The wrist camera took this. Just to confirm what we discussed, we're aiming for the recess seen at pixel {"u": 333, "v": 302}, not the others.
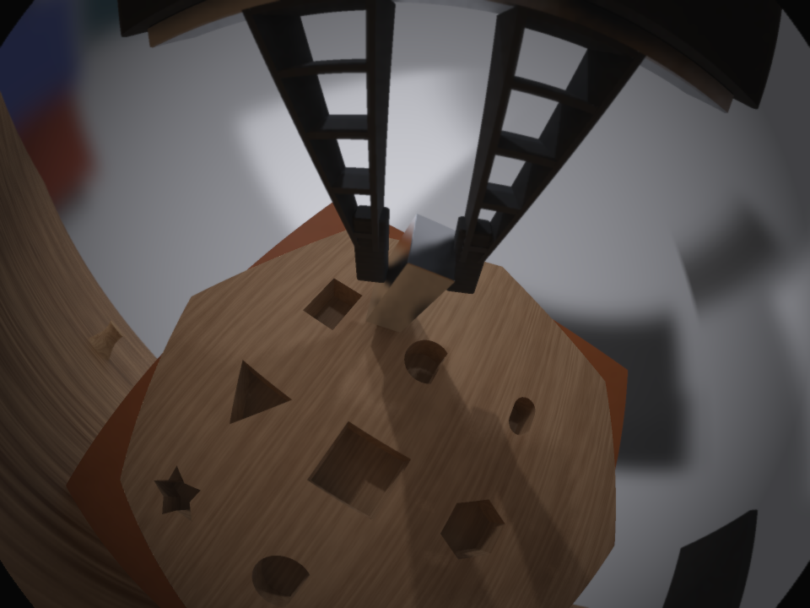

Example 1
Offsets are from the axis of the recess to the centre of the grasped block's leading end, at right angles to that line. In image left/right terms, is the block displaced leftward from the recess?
No
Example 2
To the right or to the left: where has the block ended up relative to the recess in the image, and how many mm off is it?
To the right, 20 mm
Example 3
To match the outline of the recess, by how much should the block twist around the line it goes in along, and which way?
Clockwise, 23°.
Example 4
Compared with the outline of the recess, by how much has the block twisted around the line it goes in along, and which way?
Anticlockwise, 23°.
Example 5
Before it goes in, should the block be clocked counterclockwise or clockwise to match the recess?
clockwise
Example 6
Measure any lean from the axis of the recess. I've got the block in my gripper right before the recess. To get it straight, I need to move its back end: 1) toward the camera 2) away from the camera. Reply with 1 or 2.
2
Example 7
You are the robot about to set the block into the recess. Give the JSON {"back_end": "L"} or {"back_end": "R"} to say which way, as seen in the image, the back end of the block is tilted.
{"back_end": "R"}
